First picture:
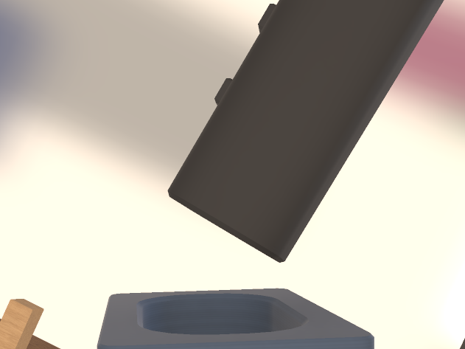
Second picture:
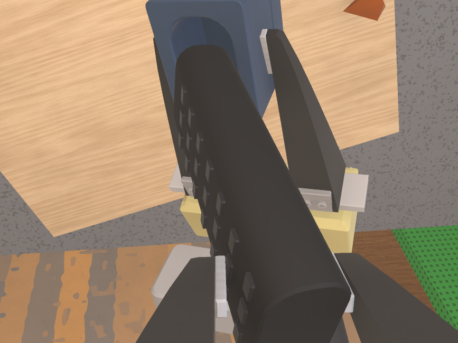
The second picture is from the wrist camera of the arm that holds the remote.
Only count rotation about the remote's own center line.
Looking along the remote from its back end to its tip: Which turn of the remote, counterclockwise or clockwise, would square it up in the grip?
counterclockwise
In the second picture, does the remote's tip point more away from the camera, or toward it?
away
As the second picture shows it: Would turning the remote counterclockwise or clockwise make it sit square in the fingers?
counterclockwise
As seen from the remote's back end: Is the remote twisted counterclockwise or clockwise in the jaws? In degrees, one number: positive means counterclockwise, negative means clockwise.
-7
